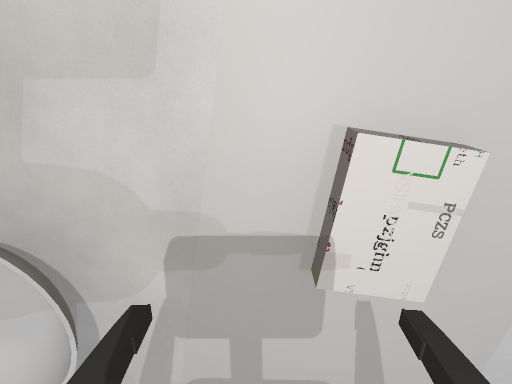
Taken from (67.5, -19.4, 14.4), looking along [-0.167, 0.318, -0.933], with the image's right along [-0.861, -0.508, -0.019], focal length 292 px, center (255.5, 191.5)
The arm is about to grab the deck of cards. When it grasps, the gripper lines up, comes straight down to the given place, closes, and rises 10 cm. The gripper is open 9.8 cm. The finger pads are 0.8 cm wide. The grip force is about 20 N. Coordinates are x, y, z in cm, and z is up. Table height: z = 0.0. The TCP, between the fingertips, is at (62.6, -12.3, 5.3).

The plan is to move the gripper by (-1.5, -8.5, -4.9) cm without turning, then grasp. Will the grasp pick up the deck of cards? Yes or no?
No

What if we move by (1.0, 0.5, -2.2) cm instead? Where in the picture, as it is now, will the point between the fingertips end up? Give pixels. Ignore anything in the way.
(248, 277)

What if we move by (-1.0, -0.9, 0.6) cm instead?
(311, 320)

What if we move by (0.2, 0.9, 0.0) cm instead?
(259, 326)

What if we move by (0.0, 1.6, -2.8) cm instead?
(255, 292)

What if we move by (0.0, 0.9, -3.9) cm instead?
(262, 270)

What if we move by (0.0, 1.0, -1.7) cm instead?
(261, 301)
